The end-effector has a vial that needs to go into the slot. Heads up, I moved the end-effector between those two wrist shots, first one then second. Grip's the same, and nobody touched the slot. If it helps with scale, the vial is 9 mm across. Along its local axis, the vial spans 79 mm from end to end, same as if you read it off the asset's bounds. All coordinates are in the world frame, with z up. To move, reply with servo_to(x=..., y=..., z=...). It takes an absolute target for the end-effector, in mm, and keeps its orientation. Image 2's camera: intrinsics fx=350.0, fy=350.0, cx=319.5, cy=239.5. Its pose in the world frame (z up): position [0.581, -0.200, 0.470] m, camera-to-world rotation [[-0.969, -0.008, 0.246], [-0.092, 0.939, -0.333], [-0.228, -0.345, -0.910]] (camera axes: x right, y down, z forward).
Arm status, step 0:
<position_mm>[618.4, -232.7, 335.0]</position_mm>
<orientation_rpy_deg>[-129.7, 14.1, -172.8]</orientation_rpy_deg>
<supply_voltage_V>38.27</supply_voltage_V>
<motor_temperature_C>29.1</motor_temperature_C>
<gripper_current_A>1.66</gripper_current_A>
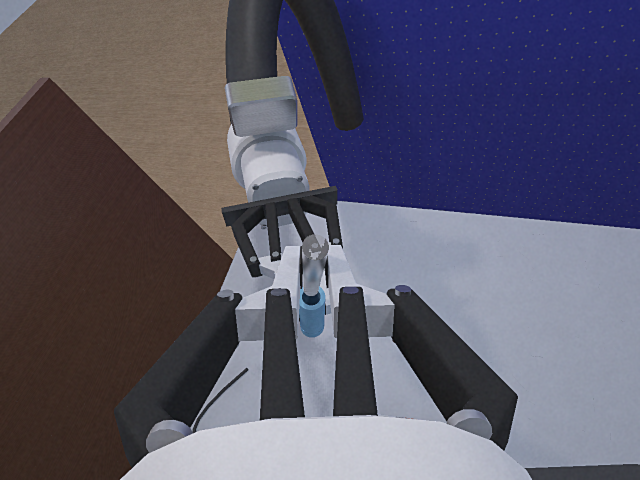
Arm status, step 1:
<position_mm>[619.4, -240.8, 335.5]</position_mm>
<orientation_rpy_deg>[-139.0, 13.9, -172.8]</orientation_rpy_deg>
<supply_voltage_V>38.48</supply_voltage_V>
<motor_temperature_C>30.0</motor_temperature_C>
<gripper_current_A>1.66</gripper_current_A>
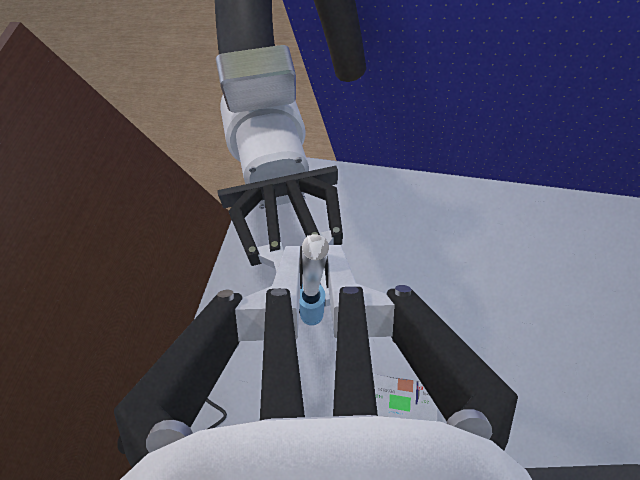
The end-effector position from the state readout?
[619.4, -240.8, 335.5]
